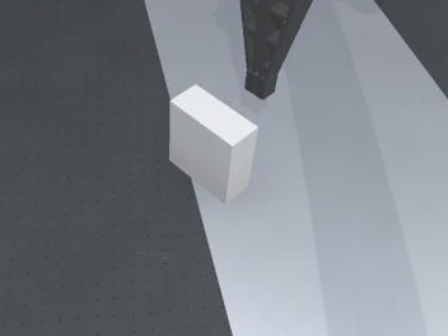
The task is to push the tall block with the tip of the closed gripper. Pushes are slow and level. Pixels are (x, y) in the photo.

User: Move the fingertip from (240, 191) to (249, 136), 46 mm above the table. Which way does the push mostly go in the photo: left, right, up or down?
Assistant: up

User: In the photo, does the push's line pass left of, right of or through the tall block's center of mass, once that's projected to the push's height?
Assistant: Right of it

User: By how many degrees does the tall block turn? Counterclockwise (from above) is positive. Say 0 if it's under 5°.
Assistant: 27
